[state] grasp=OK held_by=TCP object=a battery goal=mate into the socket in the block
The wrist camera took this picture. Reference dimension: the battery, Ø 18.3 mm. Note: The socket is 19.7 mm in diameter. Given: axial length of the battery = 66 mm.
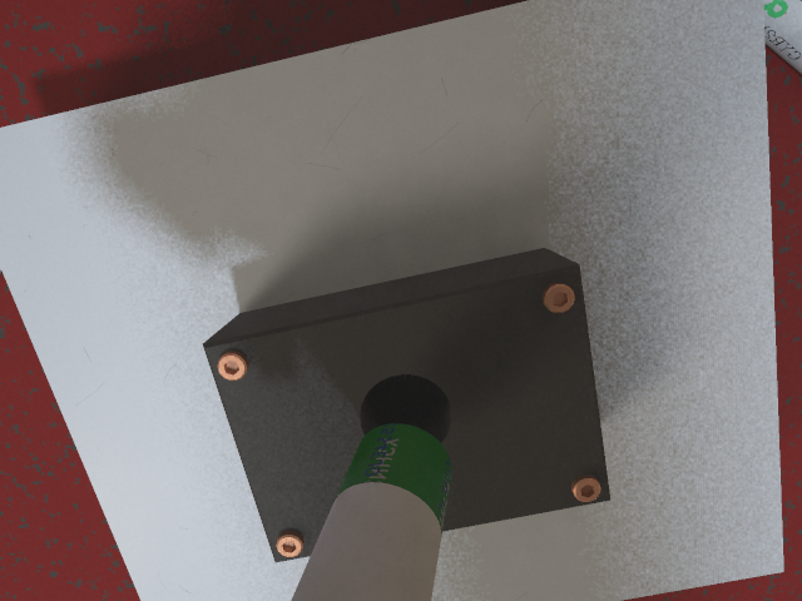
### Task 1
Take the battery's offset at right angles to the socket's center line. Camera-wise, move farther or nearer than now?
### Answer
Nearer
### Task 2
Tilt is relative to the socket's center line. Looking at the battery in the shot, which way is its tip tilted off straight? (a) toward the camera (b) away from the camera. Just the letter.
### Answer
a
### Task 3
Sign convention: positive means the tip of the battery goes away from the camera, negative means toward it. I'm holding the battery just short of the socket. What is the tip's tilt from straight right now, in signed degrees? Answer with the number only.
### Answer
-9.2
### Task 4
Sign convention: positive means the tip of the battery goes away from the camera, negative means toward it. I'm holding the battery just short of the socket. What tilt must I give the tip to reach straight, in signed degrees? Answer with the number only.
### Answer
9.2
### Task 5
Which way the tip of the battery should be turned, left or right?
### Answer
It should be turned to the left.
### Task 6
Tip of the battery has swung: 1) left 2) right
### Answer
2
